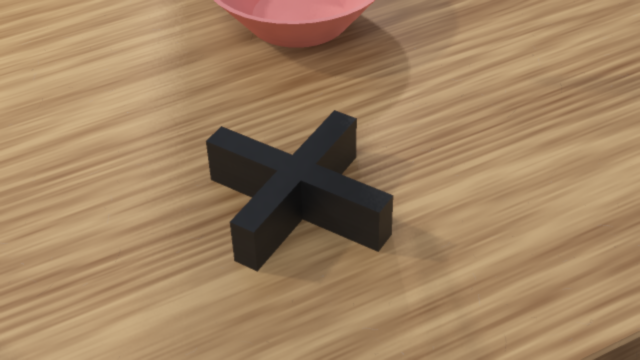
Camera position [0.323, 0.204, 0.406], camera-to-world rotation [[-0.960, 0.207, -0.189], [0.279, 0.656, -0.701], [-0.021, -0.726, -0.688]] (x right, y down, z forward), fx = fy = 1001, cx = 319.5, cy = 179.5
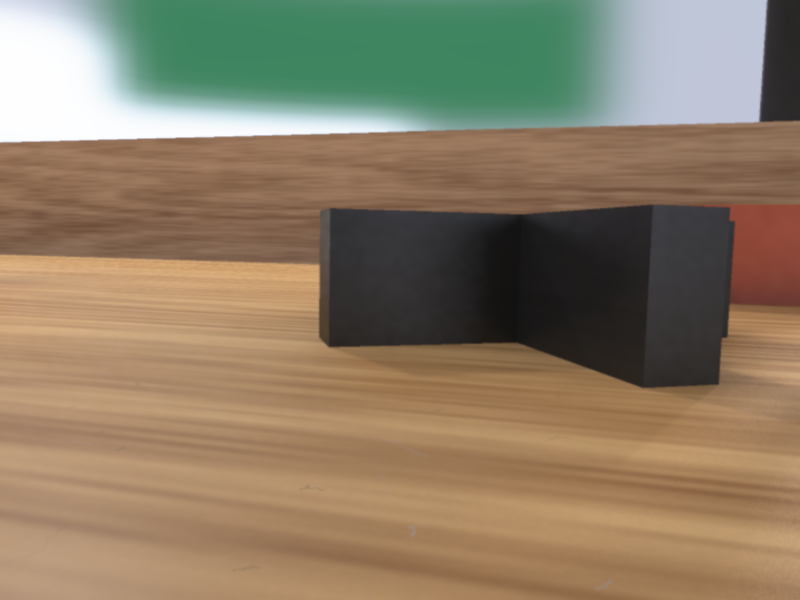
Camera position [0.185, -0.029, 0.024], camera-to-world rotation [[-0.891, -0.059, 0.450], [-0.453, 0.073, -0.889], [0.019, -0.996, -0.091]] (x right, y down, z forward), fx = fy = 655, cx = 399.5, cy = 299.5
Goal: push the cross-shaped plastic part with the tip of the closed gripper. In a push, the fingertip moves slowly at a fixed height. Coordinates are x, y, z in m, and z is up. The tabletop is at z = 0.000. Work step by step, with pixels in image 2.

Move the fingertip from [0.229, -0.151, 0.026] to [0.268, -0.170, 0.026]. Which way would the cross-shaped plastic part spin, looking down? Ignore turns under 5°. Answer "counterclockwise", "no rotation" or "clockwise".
Center of mass: [533, 277]
Path: [482, 233] to [358, 233]
Looking along the push, its line passes 0.037 m left of the center of mass.
Pushing on the left turns it clockwise.
Answer: clockwise
